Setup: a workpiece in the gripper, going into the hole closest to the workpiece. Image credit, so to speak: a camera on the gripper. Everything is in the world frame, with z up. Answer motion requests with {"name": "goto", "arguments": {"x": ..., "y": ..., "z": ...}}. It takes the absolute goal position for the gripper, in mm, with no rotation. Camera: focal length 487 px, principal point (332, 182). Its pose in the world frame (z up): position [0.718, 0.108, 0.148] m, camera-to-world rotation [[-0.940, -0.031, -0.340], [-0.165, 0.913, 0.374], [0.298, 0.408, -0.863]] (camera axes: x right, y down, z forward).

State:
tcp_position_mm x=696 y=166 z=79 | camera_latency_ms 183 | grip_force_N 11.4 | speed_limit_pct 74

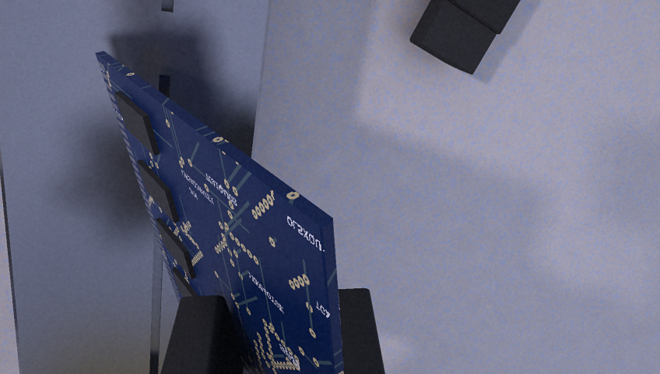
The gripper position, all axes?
x=696 y=166 z=79
